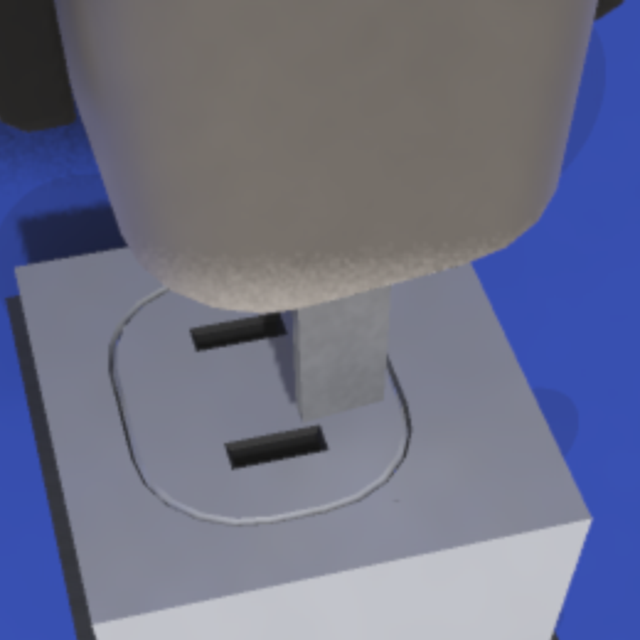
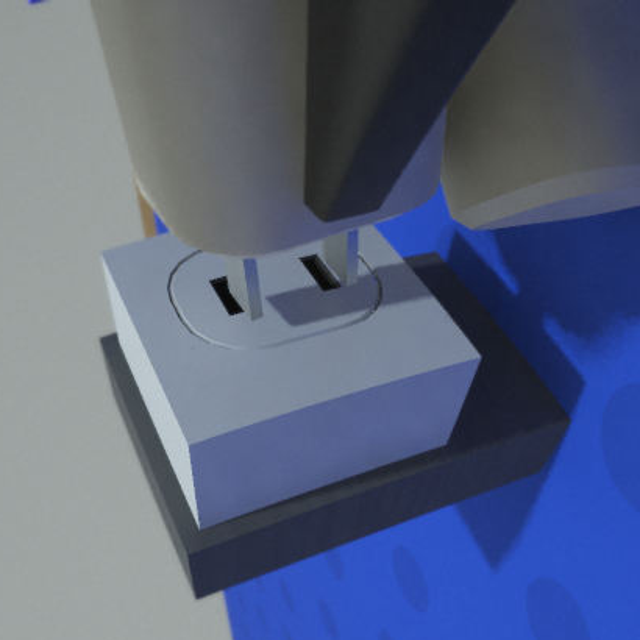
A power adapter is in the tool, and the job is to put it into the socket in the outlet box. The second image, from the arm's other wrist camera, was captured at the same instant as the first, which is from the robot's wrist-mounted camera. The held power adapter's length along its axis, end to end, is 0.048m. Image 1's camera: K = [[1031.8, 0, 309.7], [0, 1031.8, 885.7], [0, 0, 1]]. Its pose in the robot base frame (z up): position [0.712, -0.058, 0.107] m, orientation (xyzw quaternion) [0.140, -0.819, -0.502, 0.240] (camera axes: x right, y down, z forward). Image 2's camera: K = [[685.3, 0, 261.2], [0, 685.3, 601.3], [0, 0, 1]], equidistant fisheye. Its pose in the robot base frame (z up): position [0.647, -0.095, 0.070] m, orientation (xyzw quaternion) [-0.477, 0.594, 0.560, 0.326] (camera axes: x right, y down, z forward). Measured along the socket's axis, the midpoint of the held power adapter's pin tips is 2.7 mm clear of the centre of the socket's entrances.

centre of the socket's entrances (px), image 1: (256,387)
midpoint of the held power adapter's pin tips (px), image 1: (314,342)
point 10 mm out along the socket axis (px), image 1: (249,266)
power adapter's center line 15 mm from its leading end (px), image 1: (309,149)
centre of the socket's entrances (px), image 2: (275,282)
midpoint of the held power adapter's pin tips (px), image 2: (293,288)
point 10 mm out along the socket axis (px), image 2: (277,221)
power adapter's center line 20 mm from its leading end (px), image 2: (282,148)
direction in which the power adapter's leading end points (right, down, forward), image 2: [0.09, 0.39, 0.92]
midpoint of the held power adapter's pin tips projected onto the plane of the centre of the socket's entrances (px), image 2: (292,304)
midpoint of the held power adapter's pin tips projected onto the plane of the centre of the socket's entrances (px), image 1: (314,373)

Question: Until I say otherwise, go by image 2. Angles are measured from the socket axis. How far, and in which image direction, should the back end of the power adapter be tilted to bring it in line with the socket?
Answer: 6° to the right

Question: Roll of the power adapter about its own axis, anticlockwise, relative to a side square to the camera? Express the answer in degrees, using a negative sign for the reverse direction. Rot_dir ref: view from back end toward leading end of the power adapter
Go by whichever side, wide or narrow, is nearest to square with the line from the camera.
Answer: 25

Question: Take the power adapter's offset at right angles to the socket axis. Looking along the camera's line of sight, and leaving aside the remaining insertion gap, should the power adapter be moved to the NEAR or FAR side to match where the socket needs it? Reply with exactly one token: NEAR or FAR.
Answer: FAR

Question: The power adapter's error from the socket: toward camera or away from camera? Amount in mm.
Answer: Toward camera, 4.1 mm.

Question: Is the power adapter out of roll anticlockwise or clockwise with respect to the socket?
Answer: anticlockwise

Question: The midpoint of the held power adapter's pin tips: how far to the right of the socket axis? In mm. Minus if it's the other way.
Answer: 2.3

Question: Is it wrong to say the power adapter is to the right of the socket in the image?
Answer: No
